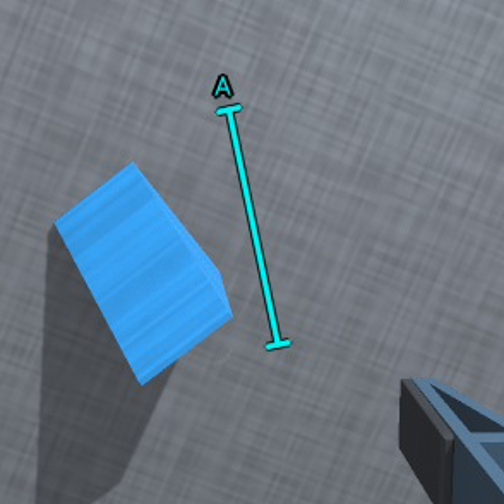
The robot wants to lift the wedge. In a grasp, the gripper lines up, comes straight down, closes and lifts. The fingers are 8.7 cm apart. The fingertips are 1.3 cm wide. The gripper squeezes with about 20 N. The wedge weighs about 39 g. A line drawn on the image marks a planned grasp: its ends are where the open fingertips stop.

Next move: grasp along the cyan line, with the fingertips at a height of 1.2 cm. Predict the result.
The fingers miss it, and close on air.
